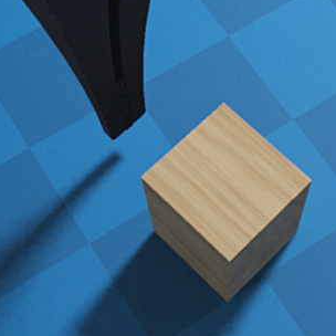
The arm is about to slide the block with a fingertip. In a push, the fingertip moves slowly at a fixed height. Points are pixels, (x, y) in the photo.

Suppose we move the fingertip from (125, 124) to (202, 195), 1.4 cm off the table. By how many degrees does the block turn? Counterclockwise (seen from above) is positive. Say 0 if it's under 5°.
0
